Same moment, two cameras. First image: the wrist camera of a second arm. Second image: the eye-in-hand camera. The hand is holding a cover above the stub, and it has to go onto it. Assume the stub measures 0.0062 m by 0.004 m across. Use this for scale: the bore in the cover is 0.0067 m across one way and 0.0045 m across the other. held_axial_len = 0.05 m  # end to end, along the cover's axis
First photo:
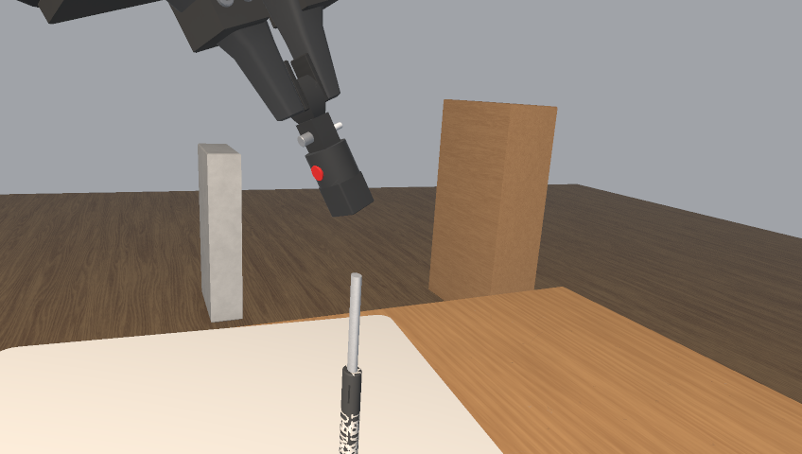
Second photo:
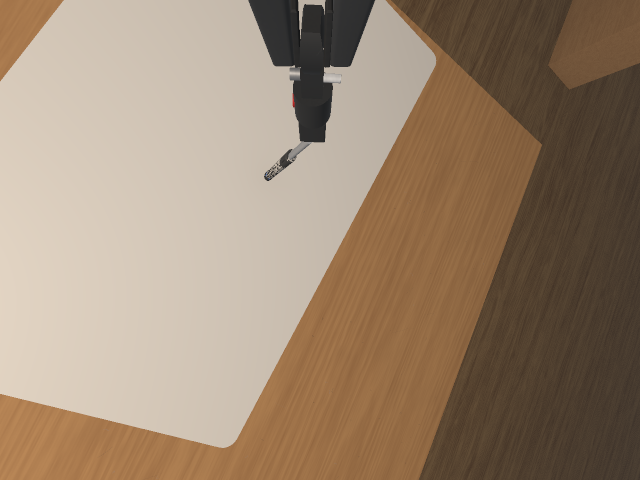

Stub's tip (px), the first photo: (356, 275)
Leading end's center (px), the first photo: (353, 209)
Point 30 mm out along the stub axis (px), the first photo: (359, 202)
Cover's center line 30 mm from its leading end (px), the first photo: (319, 134)
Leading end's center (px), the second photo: (313, 129)
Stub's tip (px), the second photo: (310, 139)
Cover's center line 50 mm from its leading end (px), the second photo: (312, 18)
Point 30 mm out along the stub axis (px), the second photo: (330, 120)
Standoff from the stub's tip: 29.2 mm
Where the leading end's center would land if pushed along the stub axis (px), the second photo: (295, 146)
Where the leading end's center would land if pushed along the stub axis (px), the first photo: (350, 283)
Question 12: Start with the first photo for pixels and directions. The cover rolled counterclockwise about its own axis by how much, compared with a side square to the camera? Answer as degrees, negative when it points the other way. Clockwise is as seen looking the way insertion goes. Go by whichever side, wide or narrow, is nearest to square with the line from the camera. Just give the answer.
34.5
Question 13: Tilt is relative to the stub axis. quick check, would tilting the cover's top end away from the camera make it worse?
no
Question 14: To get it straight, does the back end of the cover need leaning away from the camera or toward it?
Away from the camera
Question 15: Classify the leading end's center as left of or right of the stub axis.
Left
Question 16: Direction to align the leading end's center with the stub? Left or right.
Right
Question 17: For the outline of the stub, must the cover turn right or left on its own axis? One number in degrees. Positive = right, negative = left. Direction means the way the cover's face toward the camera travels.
-18.3
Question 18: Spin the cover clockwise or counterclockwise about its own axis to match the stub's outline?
Clockwise
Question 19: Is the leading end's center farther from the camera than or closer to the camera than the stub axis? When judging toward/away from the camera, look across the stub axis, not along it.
Closer
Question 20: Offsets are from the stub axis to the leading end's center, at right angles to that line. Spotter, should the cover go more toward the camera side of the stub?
No
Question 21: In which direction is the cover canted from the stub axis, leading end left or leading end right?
Right
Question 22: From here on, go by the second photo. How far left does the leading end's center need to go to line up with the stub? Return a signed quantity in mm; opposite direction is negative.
-8.6
